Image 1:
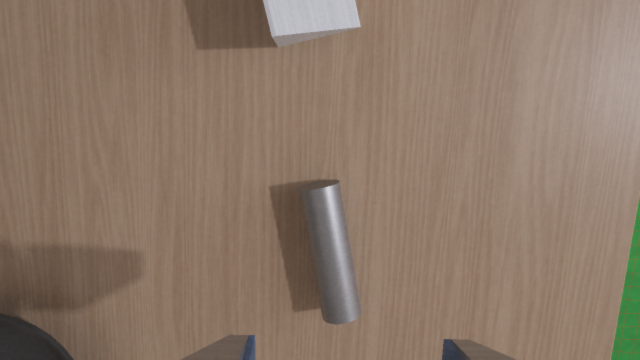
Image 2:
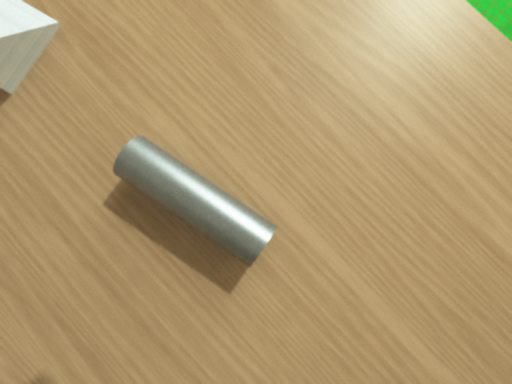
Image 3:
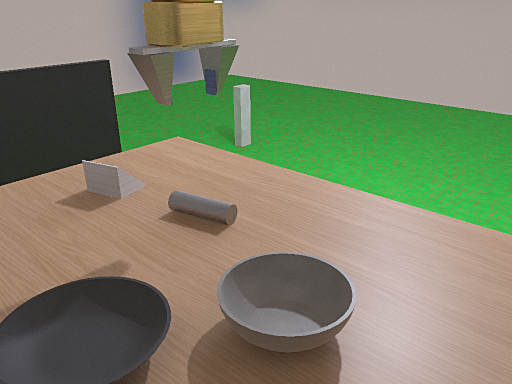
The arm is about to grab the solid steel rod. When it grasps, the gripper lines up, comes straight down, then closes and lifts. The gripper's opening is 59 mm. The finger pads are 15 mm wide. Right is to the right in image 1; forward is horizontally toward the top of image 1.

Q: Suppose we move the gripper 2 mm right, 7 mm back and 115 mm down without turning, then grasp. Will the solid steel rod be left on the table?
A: Yes

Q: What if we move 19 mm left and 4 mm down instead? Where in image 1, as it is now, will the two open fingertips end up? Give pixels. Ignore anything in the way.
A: [198, 349] and [379, 352]
